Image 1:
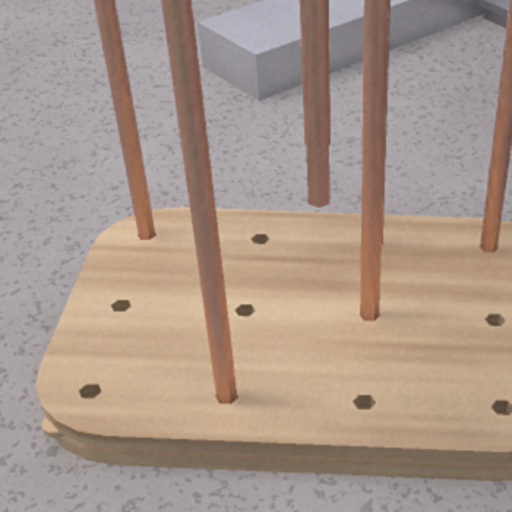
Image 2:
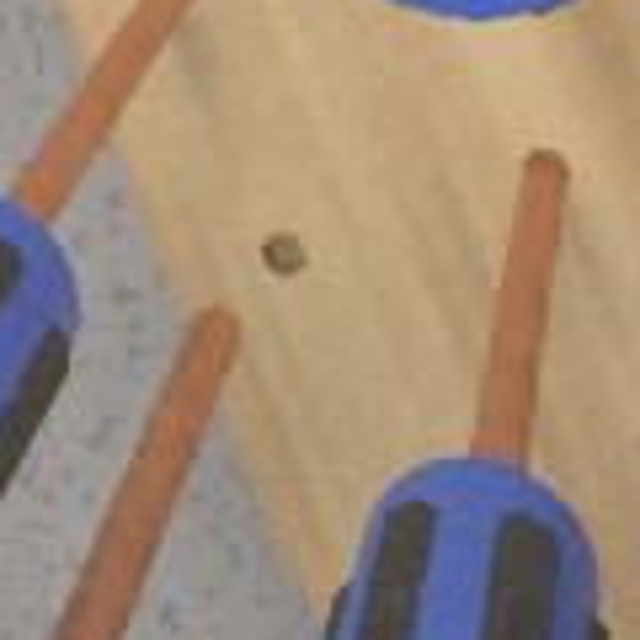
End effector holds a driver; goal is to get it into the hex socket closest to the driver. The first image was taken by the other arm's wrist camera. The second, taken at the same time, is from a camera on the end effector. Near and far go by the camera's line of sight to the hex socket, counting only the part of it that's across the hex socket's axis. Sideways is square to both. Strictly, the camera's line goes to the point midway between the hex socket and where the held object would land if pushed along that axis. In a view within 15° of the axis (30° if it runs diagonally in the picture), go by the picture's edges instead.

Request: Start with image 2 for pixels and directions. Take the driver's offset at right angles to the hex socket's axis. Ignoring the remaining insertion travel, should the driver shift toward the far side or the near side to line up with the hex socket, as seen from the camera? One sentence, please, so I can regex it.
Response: It should shift toward the far side.
